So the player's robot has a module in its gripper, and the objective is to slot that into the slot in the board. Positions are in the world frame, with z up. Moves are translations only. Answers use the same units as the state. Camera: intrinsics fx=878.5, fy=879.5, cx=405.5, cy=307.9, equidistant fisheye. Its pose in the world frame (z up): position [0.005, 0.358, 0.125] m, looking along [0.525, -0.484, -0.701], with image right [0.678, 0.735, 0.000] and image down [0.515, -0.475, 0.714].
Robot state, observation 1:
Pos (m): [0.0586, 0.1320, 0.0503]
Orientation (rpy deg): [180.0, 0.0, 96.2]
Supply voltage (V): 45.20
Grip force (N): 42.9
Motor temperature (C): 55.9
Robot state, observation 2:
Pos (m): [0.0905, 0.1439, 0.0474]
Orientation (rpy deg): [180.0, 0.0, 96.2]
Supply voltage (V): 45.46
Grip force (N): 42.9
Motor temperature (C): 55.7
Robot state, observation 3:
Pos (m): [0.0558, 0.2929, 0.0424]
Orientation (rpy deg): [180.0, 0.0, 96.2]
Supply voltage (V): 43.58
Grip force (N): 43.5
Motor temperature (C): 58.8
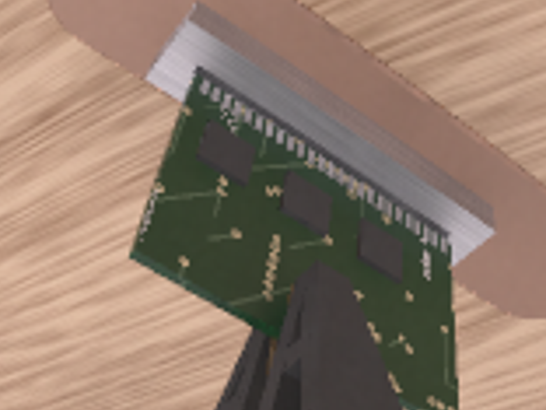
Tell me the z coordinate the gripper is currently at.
0.0424

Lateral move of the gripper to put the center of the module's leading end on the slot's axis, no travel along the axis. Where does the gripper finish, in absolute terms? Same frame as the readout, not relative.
[0.0558, 0.2929, 0.0424]

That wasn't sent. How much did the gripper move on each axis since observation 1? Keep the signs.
[-0.0028, 0.1609, -0.0079]
